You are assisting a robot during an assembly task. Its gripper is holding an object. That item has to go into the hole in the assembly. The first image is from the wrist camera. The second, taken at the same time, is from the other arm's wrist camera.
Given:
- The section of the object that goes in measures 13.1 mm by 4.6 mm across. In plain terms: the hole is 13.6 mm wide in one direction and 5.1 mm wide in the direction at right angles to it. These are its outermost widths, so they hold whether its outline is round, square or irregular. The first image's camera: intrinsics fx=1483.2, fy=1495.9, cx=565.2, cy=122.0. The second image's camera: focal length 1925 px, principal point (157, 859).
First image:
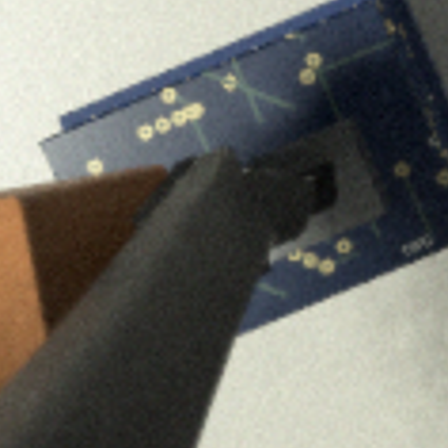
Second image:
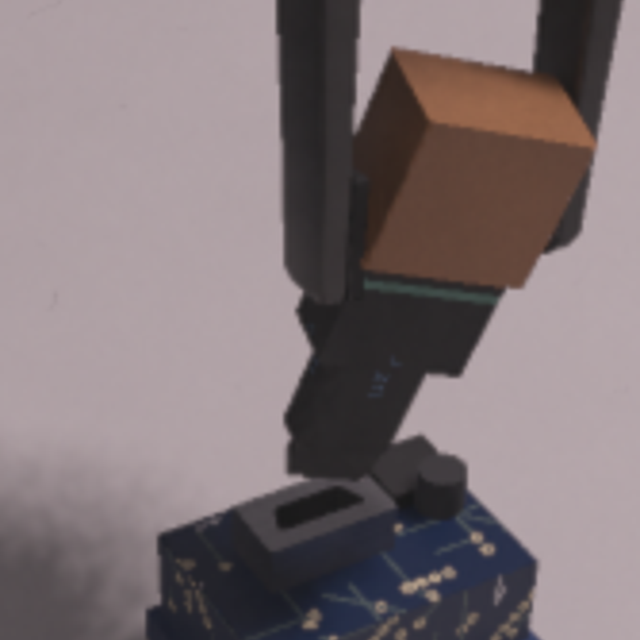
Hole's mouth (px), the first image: (287, 202)
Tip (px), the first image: (274, 201)
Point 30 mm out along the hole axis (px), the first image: (239, 263)
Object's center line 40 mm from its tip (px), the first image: (45, 272)
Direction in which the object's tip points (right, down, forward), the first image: [0.30, -0.10, 0.95]
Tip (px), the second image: (319, 469)
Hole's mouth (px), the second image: (314, 506)
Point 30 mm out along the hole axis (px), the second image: (320, 317)
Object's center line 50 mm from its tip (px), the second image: (475, 138)
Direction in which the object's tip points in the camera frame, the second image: [-0.30, 0.61, 0.73]
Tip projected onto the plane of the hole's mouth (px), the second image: (318, 513)
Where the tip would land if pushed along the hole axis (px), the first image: (285, 189)
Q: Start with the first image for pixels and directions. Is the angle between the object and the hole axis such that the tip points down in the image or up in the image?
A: Down
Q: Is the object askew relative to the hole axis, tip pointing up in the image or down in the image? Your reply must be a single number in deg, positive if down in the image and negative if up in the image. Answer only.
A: 2.0
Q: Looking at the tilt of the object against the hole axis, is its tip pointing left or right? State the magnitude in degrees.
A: Right, 19.4°
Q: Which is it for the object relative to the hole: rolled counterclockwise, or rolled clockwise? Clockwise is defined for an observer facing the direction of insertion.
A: Clockwise
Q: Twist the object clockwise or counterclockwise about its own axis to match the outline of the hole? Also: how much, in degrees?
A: Counterclockwise, 12.1°
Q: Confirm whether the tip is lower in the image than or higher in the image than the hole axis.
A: Higher
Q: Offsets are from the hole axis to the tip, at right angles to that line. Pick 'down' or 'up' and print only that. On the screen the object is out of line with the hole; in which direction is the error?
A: up
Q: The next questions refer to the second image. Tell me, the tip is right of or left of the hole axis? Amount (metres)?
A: 0.000 m
